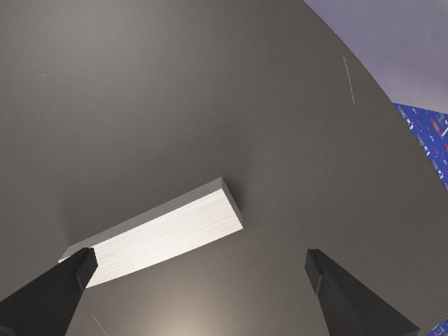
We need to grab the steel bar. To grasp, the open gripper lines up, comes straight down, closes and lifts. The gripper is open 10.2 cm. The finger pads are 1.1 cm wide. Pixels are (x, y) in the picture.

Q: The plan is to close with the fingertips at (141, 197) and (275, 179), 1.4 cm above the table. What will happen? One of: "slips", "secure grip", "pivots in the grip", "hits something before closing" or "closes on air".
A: slips
